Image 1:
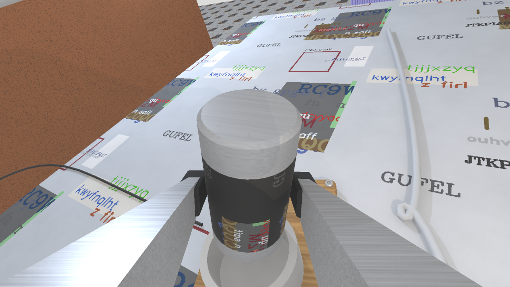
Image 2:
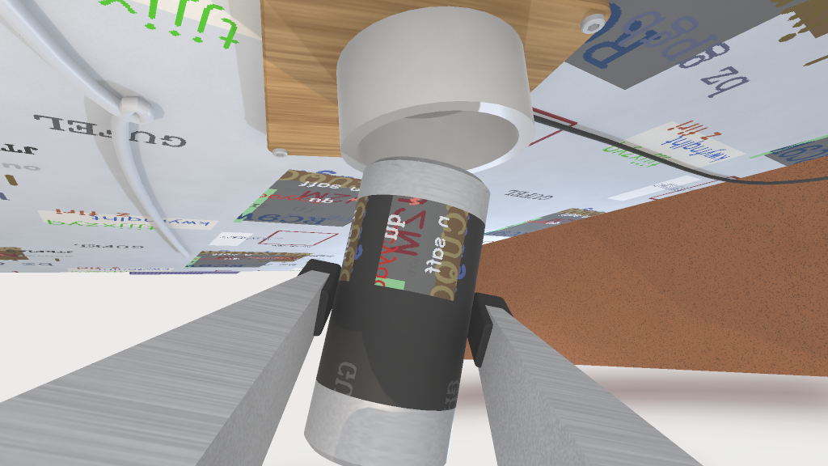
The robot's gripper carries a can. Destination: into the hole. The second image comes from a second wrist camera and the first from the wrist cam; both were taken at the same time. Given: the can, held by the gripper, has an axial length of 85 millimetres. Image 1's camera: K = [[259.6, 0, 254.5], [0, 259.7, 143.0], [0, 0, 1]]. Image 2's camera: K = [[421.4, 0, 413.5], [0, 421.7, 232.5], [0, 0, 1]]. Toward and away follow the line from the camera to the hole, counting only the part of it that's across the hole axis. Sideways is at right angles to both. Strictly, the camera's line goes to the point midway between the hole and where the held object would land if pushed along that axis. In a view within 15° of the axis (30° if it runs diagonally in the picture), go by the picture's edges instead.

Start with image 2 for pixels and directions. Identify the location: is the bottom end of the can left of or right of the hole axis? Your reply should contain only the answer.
left
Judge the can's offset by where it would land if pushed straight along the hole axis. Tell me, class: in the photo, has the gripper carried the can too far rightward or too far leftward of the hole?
It has carried it too far leftward.
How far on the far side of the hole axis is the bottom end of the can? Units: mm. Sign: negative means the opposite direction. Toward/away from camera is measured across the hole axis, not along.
7.7
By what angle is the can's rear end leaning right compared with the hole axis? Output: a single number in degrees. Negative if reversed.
-16
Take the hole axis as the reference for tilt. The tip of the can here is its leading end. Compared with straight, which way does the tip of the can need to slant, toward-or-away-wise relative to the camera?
Toward the camera
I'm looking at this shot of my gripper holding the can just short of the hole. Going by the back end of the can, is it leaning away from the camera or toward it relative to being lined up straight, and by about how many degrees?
Toward the camera, 2°
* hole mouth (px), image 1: [247, 249]
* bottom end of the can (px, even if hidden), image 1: [248, 229]
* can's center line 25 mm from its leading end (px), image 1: [248, 204]
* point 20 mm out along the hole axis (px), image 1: [237, 232]
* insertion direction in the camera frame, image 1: [0.25, 0.74, 0.63]
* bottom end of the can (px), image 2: [427, 180]
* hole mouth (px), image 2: [437, 149]
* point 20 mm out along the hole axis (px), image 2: [443, 209]
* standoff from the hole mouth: 7.7 mm
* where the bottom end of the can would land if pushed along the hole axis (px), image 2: [425, 159]
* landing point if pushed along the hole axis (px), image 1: [251, 236]
